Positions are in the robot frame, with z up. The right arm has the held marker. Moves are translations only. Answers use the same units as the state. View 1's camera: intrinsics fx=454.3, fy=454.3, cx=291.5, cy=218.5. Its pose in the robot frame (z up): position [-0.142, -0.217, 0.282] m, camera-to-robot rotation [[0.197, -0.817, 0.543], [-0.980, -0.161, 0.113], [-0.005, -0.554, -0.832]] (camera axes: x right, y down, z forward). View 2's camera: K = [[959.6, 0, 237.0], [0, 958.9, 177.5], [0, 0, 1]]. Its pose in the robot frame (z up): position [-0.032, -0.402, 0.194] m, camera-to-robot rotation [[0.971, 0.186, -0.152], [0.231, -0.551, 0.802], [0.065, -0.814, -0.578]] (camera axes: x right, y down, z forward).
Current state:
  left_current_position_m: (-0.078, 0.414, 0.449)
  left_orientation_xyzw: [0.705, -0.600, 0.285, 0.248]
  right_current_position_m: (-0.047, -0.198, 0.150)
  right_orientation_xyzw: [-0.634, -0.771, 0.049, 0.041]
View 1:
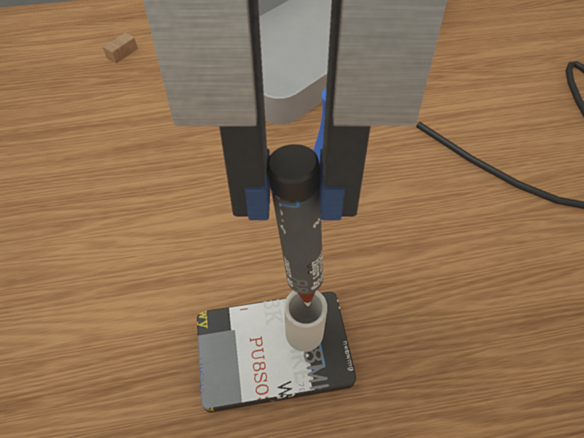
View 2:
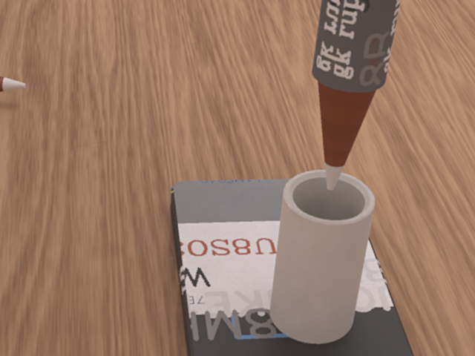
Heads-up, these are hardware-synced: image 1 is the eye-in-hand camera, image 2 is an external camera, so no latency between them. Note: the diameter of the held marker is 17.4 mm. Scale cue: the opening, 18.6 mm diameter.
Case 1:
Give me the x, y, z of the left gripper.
(-0.078, 0.414, 0.449)
